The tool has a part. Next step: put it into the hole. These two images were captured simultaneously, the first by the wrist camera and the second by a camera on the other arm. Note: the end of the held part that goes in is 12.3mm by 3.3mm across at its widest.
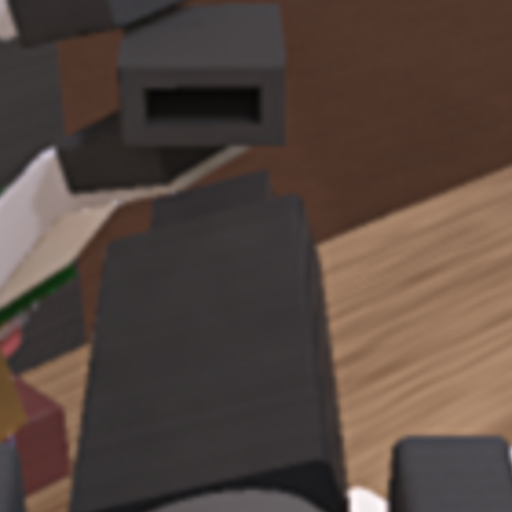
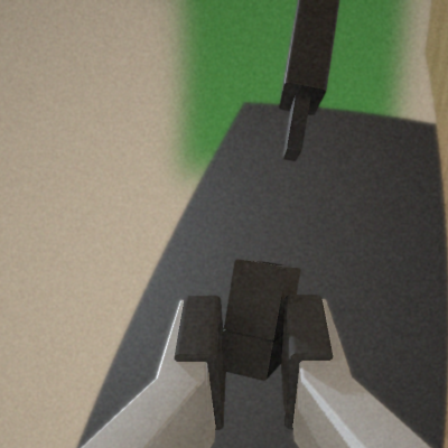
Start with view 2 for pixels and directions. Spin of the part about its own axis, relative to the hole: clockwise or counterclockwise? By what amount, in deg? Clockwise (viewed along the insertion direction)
Counterclockwise, 16 degrees
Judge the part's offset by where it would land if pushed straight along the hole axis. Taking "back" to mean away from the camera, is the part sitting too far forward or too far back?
too far back
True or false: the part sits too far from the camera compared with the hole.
True
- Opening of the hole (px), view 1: [202, 106]
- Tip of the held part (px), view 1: [214, 196]
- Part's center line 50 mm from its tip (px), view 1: [211, 485]
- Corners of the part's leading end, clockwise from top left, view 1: [155, 197], [264, 169], [272, 195], [165, 223]
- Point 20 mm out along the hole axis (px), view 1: [199, 174]
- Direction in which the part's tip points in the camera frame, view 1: [0.01, -0.66, 0.76]
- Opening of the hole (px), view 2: [271, 263]
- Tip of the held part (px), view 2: [291, 155]
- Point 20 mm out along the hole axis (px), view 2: [285, 176]
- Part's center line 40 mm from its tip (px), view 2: [315, 10]
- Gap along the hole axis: 25.3 mm
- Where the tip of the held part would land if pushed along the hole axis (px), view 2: [273, 263]
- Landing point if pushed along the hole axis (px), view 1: [215, 107]
